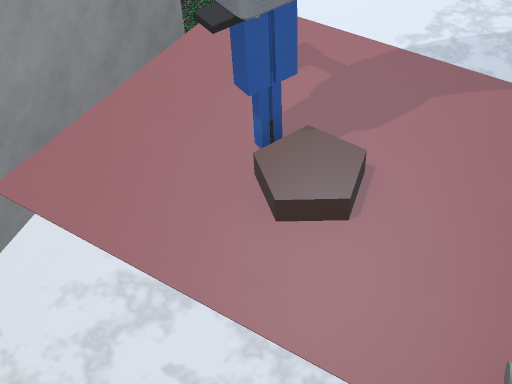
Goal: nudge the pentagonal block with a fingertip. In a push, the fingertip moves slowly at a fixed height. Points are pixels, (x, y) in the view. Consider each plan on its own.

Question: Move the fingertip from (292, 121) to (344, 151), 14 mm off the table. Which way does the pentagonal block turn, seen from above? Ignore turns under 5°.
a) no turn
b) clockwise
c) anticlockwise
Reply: b

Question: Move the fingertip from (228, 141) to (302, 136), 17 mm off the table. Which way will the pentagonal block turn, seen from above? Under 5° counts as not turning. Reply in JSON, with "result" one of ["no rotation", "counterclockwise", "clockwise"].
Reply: {"result": "clockwise"}

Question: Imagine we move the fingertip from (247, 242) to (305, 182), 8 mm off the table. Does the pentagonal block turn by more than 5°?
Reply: No.
